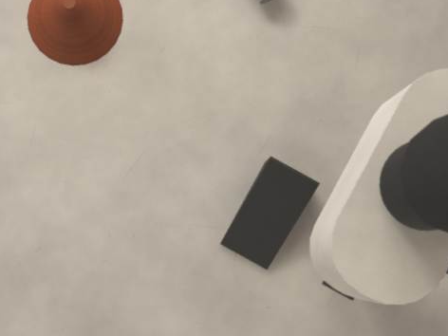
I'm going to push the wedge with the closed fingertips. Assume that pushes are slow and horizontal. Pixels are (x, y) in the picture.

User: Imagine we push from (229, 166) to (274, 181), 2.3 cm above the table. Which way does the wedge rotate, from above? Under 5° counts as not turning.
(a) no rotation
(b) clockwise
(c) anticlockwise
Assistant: b
